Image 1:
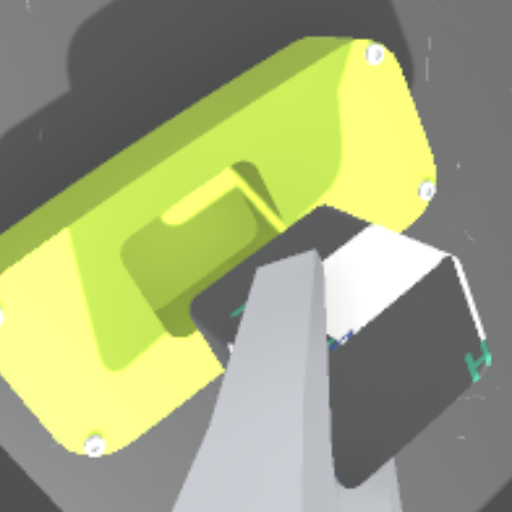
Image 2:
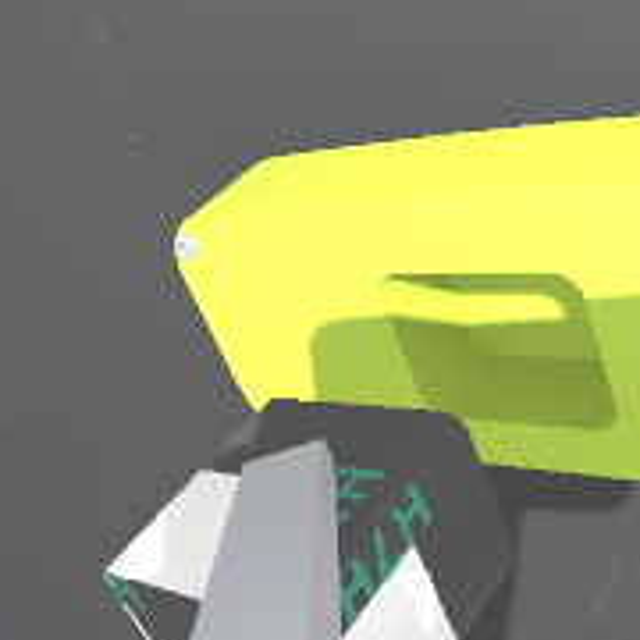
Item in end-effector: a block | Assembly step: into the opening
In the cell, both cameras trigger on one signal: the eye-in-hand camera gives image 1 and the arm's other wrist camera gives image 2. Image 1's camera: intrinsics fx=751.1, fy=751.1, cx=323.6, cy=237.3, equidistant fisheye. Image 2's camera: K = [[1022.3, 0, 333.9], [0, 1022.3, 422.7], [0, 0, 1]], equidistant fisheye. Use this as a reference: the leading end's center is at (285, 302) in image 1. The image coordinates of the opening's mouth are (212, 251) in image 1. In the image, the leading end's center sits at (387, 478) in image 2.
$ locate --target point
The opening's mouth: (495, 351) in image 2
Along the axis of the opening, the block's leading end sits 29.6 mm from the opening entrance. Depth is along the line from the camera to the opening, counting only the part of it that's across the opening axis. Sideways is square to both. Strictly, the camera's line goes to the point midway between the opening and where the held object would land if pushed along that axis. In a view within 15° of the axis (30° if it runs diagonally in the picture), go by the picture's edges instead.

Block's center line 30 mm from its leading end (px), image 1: (390, 369)
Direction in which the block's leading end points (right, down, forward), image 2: [0.55, -0.62, 0.56]
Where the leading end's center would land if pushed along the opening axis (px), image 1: (214, 255)
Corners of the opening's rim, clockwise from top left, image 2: (371, 274), (577, 271), (622, 432), (429, 416)
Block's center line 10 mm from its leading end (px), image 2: (344, 531)
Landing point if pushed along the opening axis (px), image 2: (493, 344)
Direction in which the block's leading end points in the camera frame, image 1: [-0.55, -0.26, 0.79]
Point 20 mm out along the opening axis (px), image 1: (257, 280)
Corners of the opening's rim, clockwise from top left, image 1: (112, 248), (249, 153), (299, 253), (176, 346)
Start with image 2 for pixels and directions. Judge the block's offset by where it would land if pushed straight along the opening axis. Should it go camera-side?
No.
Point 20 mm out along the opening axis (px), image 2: (427, 438)
